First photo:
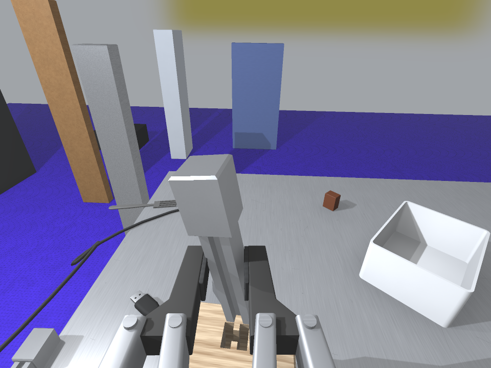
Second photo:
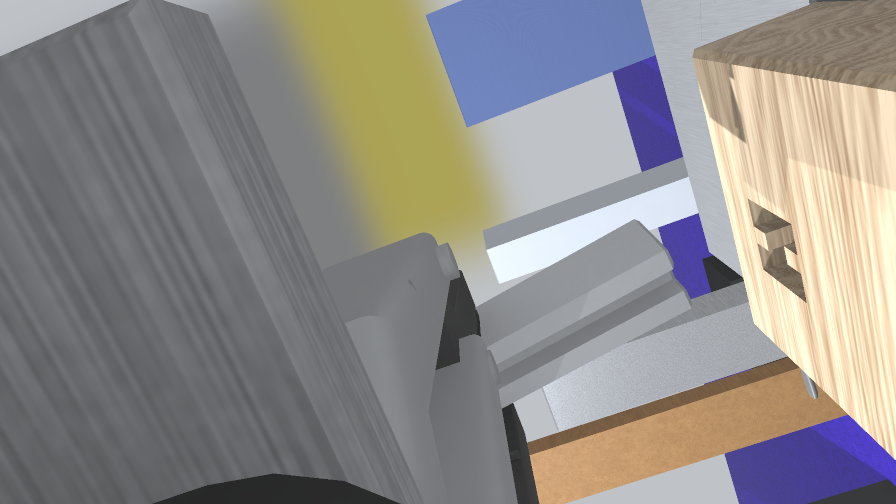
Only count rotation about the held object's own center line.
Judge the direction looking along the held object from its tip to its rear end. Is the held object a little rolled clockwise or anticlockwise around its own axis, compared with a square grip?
Anticlockwise

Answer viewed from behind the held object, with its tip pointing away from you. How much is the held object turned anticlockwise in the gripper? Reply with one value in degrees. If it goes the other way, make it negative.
-14

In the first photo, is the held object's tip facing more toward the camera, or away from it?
Away

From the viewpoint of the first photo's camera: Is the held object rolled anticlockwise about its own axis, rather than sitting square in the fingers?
No

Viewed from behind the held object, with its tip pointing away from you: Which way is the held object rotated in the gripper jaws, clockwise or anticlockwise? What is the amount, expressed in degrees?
Clockwise, 14°
